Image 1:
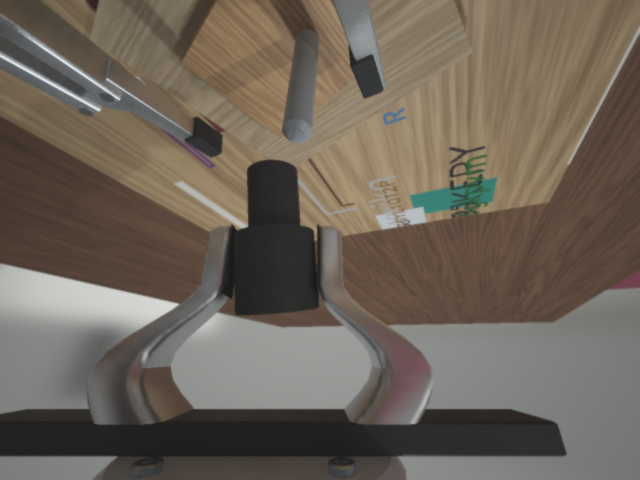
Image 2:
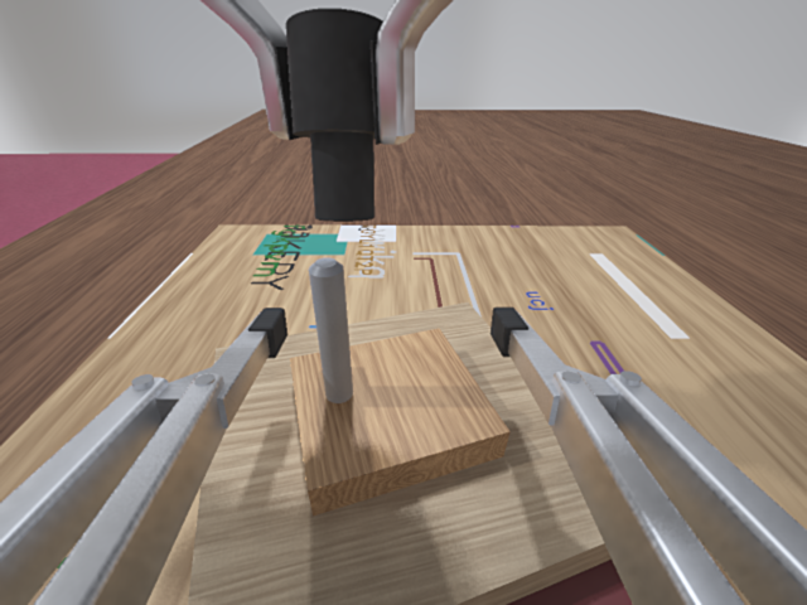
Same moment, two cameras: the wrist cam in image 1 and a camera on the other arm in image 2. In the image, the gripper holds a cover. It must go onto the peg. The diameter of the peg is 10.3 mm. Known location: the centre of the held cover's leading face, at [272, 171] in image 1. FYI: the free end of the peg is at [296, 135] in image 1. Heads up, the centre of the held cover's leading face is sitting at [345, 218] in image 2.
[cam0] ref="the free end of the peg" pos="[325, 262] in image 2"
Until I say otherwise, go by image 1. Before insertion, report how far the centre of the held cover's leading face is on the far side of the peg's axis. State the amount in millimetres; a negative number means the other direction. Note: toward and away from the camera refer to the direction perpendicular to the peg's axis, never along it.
3.2
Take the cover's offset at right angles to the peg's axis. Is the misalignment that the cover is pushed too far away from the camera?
Yes
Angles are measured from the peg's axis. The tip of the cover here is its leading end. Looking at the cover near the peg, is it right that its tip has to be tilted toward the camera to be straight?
No
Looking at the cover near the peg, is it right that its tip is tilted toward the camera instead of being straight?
Yes
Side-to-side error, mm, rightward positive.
-6.2 mm
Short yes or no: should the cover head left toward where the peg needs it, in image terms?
No
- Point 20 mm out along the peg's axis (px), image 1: [291, 183]
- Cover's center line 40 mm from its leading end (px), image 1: [277, 298]
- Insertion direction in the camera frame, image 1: [0.05, -0.90, 0.43]
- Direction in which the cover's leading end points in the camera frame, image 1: [-0.07, -0.98, 0.19]
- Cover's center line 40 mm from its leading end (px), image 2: [339, 47]
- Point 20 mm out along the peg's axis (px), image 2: [318, 195]
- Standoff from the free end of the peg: 14.0 mm
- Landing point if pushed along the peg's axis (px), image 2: [348, 264]
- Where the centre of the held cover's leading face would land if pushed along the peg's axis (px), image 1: [277, 139]
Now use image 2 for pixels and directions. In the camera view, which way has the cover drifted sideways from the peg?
To the right
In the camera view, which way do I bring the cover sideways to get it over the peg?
To the left
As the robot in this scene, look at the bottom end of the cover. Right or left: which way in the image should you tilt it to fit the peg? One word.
right
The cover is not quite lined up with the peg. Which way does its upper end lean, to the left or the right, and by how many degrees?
To the right, 2.5°
